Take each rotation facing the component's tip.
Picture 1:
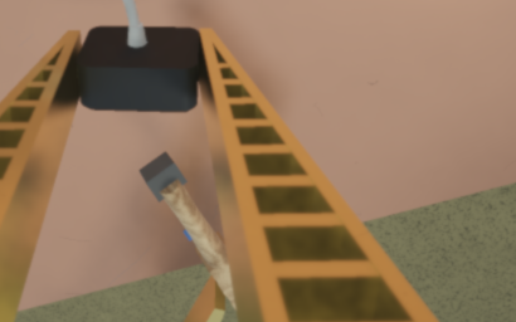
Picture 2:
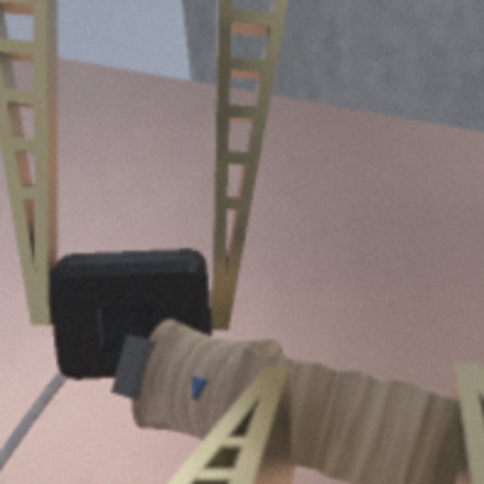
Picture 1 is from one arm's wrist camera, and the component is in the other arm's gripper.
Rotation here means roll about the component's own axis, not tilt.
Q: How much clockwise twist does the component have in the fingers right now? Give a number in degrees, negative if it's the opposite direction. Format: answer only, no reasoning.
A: -22
